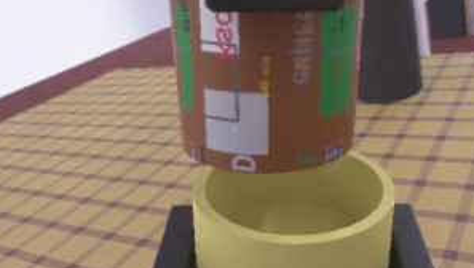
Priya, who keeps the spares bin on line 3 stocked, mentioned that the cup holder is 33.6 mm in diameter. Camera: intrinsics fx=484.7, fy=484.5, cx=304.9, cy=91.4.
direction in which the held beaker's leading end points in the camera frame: [-0.01, 0.96, 0.26]
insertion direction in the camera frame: [-0.02, 0.95, 0.32]
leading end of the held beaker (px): (269, 137)
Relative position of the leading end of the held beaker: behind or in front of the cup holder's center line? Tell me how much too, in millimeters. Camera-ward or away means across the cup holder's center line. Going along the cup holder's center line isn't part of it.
behind, 1.2 mm
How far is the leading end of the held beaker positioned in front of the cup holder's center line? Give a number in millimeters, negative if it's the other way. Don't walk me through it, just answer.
-1.2
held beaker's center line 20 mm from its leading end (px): (267, 30)
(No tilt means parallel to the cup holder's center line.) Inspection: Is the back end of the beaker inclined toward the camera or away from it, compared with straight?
The back end is inclined 4° away from the camera.
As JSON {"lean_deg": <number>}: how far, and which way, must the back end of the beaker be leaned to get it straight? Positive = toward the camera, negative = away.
{"lean_deg": 4}
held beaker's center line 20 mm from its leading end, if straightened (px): (268, 31)
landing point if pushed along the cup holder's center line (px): (269, 179)
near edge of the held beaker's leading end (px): (266, 173)
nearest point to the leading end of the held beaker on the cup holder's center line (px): (295, 140)
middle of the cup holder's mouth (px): (294, 182)
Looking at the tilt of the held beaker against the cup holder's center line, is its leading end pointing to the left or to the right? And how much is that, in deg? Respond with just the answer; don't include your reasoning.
right, 1°
